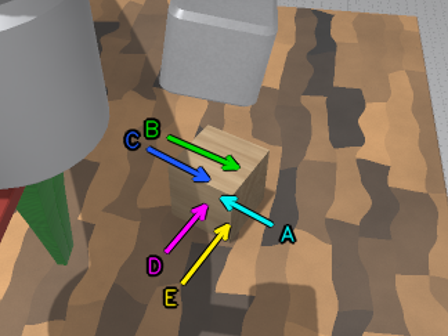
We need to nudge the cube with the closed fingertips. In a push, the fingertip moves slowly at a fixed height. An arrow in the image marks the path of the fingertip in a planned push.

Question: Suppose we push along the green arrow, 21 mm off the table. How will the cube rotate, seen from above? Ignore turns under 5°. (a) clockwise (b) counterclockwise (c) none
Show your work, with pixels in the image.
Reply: The push goes from [169, 137] to [236, 167].
In the image, it goes mostly right.
The center of mass is at [218, 183].
The push's line passes above the center of mass.
Pushing right, above the center of mass, turns it clockwise.
Answer: a
